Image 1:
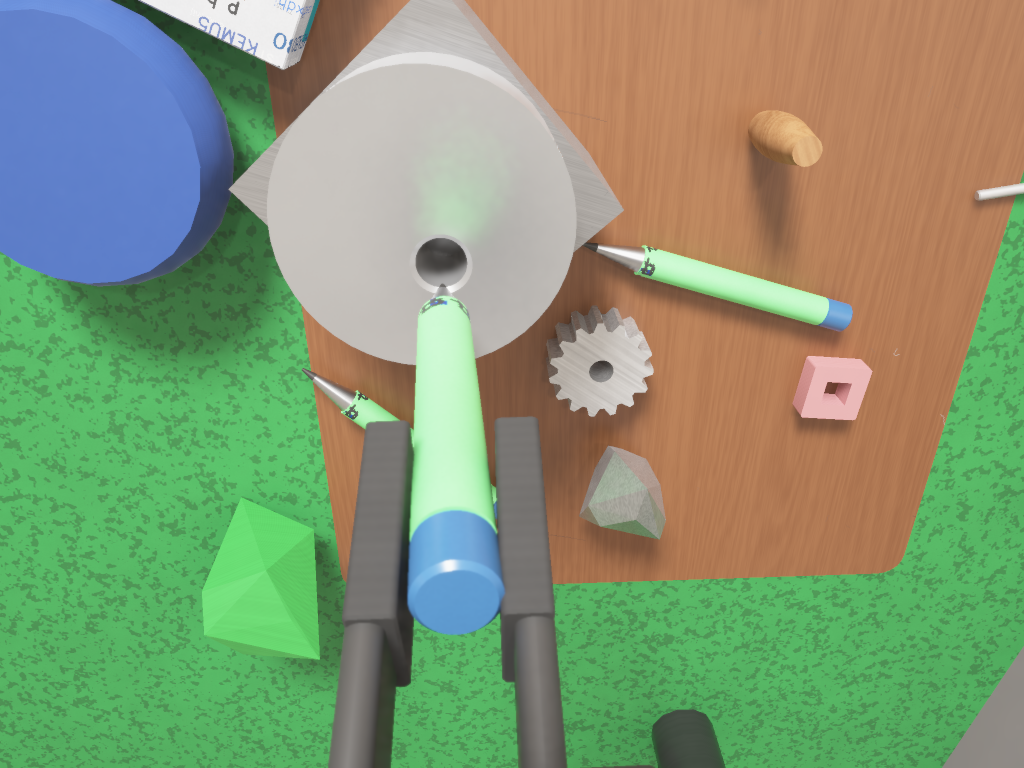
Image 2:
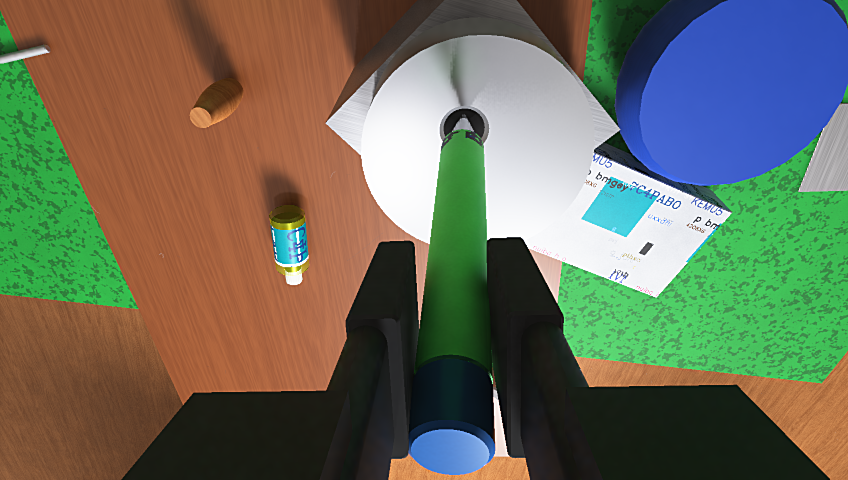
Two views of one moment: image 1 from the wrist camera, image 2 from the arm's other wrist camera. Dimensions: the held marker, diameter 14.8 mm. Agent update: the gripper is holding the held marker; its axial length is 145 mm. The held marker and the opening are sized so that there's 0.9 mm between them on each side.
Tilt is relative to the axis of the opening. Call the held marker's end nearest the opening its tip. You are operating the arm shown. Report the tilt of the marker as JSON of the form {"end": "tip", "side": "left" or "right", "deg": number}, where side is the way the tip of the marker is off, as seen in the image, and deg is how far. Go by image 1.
{"end": "tip", "side": "left", "deg": 3}
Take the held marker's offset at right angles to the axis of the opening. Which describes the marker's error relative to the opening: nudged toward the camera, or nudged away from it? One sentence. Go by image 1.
It's nudged away from the camera.
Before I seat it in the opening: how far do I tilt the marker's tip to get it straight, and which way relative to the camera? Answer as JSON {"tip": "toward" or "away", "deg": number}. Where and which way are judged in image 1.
{"tip": "toward", "deg": 2}
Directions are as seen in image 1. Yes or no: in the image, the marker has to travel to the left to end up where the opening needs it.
Yes
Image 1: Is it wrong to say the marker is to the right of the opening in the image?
No
